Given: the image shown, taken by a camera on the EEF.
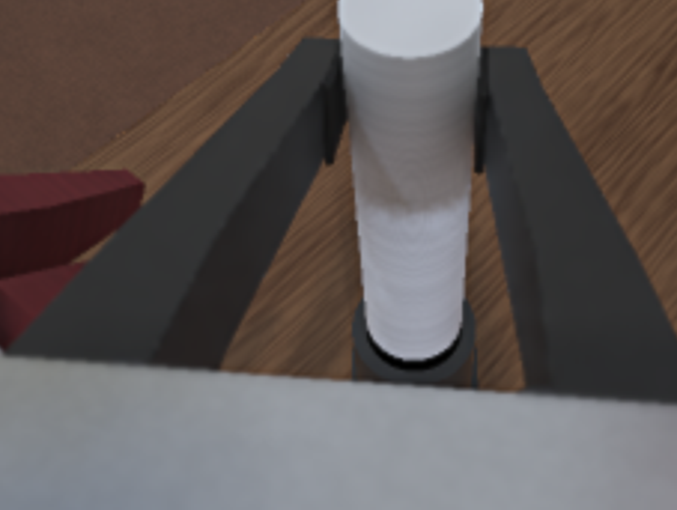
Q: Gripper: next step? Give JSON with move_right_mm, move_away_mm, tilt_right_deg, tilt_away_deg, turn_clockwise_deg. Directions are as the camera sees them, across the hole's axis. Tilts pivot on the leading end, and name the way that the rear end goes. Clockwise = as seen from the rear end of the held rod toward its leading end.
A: {"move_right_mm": 0.0, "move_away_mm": 0.0, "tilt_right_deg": 0, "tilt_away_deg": 0, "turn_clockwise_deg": 0}
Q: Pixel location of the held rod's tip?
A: x=413, y=315
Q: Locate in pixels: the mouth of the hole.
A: x=414, y=326
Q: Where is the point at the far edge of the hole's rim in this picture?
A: x=413, y=284
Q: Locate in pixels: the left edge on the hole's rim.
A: x=366, y=326
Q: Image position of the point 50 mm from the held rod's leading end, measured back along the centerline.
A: x=412, y=207
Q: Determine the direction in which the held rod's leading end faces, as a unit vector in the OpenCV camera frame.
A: [0.02, 0.66, 0.75]
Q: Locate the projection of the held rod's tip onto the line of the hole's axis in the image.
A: x=414, y=315
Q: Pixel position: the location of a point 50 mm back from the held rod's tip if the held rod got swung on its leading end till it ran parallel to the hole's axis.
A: x=413, y=206
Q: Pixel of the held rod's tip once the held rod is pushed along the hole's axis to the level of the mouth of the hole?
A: x=413, y=326
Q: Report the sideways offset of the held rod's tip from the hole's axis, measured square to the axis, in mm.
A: 0 mm
